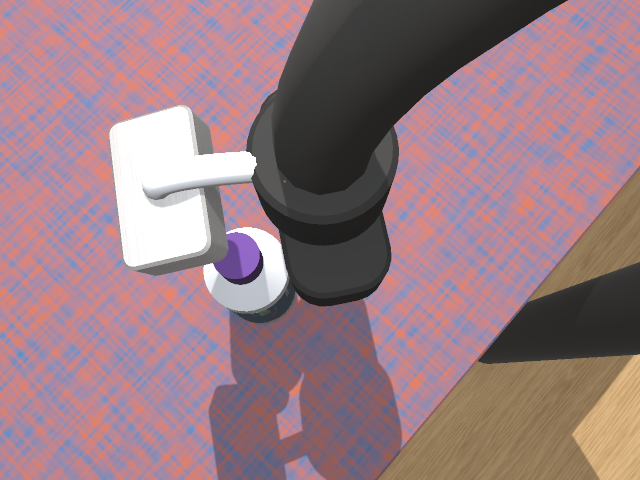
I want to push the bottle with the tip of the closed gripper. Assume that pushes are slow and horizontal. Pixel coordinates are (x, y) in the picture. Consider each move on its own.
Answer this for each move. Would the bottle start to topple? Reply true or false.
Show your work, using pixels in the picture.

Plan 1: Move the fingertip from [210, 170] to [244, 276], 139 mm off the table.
Center of mass: [253, 278]
The push is 139 mm up, and the edge of the base is 28 mm past the center of mass.
Tipping takes table friction over about 0.2, and most tables have more.
Answer: true

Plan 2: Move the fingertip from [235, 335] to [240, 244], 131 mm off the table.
Center of mass: [253, 278]
The push is 131 mm up, and the edge of the base is 28 mm past the center of mass.
Tipping takes table friction over about 0.2, and most tables have more.
Answer: true
